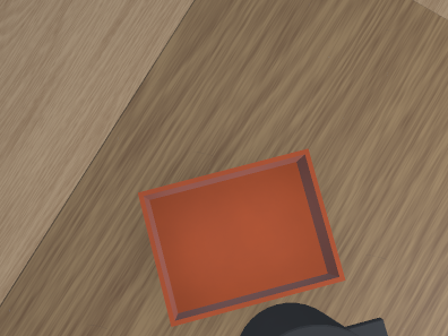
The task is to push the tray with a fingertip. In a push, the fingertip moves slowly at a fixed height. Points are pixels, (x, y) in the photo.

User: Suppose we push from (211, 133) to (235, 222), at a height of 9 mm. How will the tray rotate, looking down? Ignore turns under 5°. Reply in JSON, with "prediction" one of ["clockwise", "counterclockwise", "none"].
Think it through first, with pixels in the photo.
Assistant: In the photo, it goes mostly down.
The center of mass is at (238, 236).
The push's line passes through the center of mass.
Pushing down, through the center of mass, slides it with almost no turn.
Answer: {"prediction": "none"}
